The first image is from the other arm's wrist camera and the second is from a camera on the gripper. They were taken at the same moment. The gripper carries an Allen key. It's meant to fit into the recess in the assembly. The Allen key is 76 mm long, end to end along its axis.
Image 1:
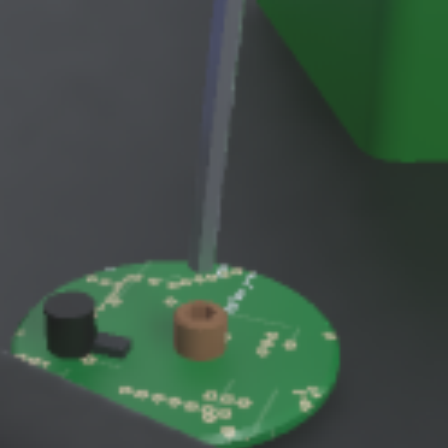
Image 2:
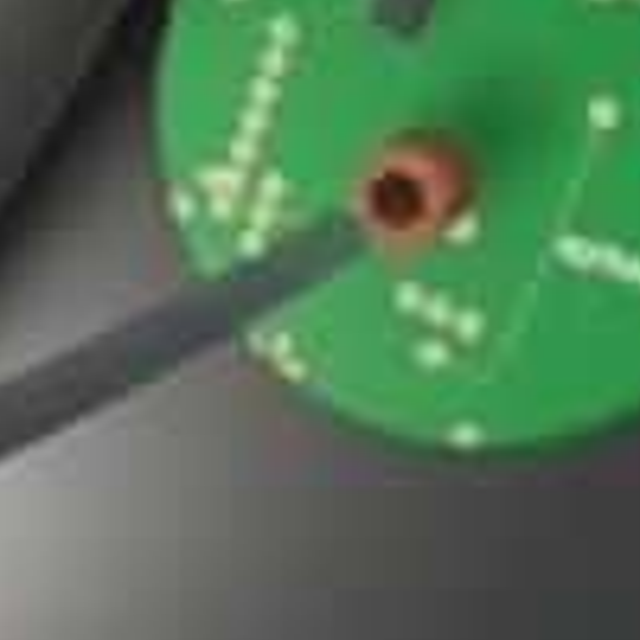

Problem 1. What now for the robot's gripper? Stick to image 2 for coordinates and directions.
Tilt the Allen key's rear end 9° right and 4° up in the image, pivoting on its leading end. Roll it 8° clockwise, as seen from its rear end. Then push it straight in.
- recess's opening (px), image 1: [200, 312]
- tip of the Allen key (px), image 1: [200, 266]
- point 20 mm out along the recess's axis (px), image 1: [202, 172]
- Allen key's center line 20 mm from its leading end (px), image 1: [214, 132]
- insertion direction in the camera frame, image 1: [-0.07, 0.85, 0.52]
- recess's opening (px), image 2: [396, 200]
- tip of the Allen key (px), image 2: [346, 233]
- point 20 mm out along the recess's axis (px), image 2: [235, 310]
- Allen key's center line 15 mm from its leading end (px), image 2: [176, 331]
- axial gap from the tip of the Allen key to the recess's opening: 6.9 mm
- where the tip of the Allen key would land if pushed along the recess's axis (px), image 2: [394, 199]
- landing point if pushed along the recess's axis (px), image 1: [200, 313]
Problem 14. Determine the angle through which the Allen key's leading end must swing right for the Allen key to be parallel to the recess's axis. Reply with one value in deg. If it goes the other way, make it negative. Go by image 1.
4
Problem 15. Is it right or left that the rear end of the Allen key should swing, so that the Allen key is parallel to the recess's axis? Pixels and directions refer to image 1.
left
